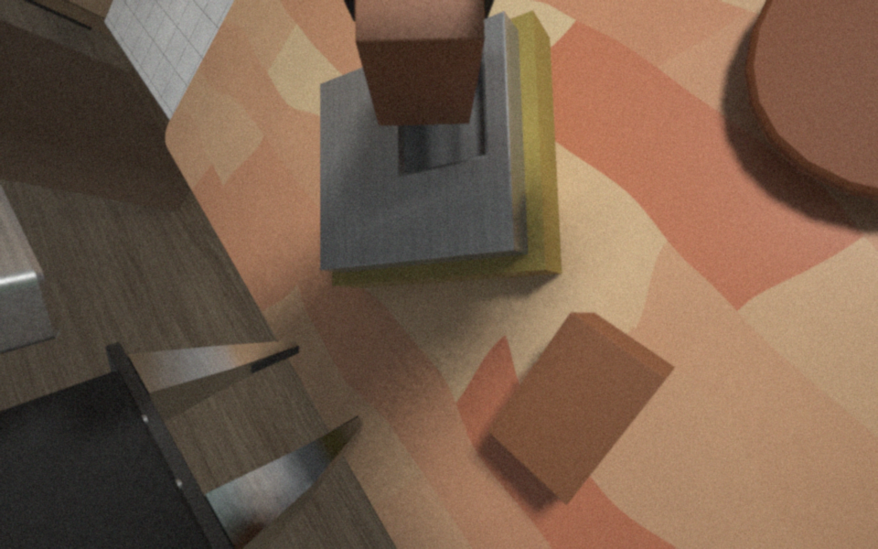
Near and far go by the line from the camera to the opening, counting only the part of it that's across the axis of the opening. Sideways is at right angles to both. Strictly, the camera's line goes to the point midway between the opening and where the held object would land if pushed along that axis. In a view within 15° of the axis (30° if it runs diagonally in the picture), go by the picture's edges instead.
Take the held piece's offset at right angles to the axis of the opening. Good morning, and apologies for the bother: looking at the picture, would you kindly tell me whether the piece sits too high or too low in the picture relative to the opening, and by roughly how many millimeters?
Too high, by 8 mm
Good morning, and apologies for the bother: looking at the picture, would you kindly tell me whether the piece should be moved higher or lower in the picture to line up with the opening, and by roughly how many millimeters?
Lower, by 8 mm
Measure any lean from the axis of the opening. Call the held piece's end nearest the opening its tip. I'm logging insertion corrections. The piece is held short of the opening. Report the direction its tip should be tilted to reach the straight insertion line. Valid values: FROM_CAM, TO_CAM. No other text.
TO_CAM
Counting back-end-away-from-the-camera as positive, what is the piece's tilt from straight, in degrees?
-23.7 degrees
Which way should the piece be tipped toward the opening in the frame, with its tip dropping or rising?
rising
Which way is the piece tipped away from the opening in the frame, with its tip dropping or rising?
dropping
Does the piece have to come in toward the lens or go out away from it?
in
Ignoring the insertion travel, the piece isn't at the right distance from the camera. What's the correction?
Bring it closer to the camera.
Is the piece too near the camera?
No
